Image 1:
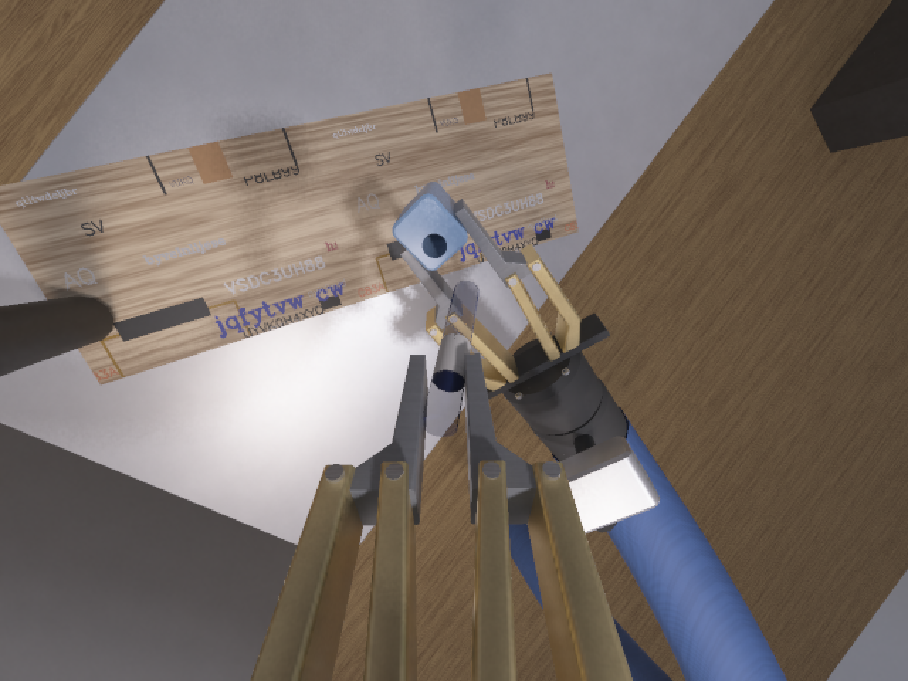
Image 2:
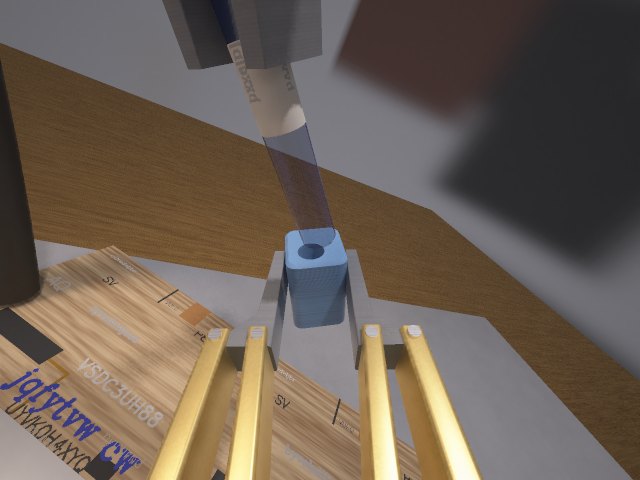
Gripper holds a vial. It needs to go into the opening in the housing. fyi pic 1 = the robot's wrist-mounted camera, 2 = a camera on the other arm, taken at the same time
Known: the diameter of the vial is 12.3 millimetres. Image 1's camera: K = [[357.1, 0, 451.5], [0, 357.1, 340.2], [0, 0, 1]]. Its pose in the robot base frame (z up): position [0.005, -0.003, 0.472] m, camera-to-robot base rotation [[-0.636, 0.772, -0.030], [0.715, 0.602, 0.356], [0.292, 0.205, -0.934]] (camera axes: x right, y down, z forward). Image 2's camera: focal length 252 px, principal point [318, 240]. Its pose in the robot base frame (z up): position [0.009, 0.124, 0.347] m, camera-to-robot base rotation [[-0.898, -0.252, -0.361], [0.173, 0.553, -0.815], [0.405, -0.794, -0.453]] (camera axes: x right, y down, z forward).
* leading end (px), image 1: [466, 290]
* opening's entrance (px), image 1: [434, 246]
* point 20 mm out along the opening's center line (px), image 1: [432, 258]
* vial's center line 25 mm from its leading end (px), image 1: [460, 322]
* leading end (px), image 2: [319, 238]
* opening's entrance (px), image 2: [311, 251]
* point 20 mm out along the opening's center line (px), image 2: [308, 214]
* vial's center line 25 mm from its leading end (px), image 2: [299, 176]
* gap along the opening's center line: 2.20 cm
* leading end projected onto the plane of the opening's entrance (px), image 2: [321, 282]
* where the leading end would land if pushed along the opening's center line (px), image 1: [466, 273]

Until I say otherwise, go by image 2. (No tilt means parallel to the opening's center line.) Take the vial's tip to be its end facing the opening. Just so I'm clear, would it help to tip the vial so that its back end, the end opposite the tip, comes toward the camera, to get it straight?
No

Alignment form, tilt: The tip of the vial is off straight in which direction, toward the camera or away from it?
The tip is off straight by 4.2° away from the camera.

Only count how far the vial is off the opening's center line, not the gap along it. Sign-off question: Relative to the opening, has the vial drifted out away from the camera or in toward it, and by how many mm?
In toward the camera, 22.2 mm

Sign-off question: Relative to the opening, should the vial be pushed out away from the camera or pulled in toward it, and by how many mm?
Out away from the camera, 22.2 mm

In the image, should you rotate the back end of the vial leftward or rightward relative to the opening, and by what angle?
Rightward, 12.8°

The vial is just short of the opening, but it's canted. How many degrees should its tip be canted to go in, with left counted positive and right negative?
+12.8°

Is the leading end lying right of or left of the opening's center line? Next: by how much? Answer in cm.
0.38 cm right

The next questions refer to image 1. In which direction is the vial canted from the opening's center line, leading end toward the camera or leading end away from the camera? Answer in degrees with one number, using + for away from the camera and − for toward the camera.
-11.6
